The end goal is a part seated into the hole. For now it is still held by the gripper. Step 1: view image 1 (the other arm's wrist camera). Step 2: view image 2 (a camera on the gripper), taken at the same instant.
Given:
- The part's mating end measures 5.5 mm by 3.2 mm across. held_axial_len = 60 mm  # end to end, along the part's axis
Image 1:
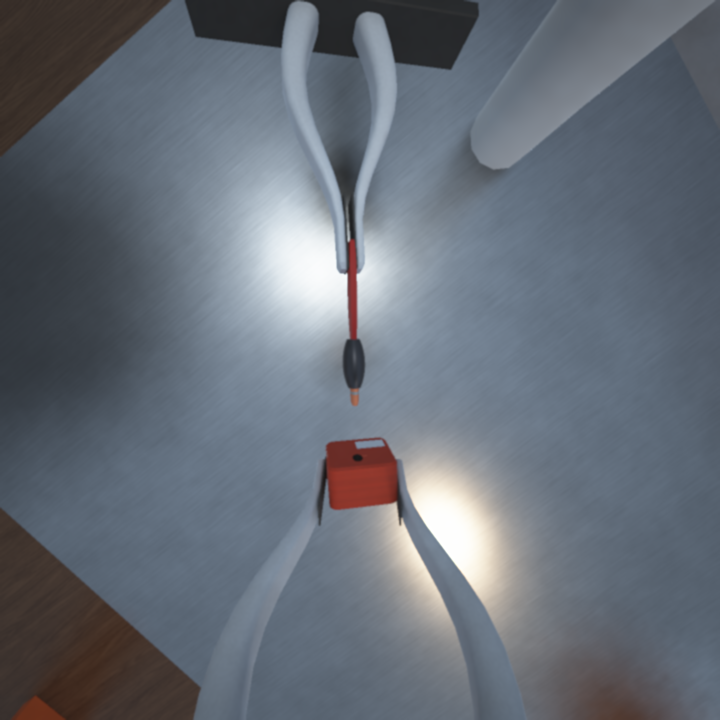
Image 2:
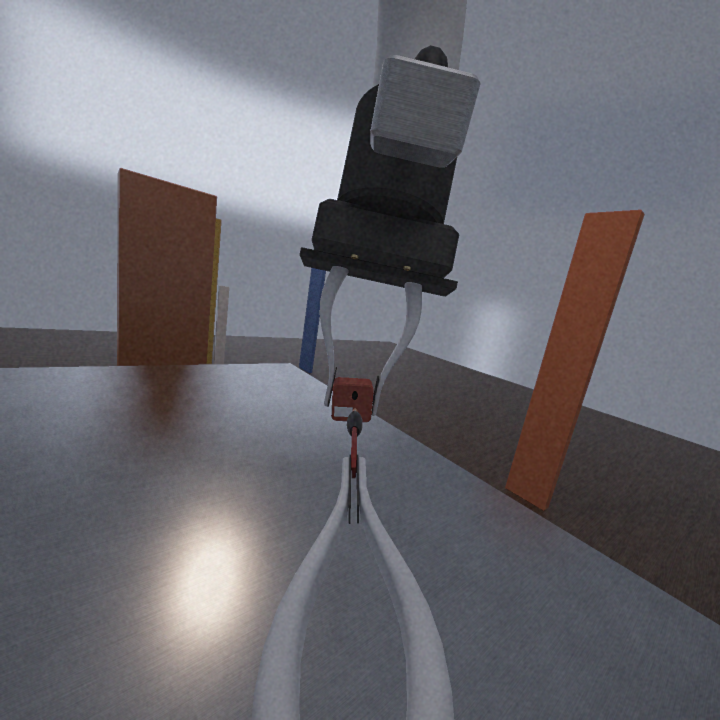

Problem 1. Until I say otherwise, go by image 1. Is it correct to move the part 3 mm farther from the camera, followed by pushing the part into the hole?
No. That move goes the wrong way. Tilt the part's tail end 3 degrees closer to the camera, pivoting on its tip. Roll it 4 degrees clockwise, as seen from its tail end. Shift the part 3 mm closer to the camera. Then push it straight in.
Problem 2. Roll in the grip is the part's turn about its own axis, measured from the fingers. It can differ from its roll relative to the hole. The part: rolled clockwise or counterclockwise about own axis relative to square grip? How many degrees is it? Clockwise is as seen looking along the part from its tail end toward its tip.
Unclear from this view: somewhere between 9 degrees clockwise and 19 degrees counterclockwise. A closer look or another angle would help.
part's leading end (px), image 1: (354, 404)
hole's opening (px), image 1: (357, 457)
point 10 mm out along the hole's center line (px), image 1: (356, 432)
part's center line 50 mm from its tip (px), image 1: (351, 270)
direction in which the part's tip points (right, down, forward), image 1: [0.02, 0.99, 0.11]
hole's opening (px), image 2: (354, 395)
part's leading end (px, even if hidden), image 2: (354, 411)
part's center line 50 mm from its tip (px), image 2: (353, 459)
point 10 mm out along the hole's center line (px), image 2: (355, 400)
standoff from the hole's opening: 20 mm
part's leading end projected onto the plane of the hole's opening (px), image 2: (354, 400)
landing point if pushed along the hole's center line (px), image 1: (356, 454)
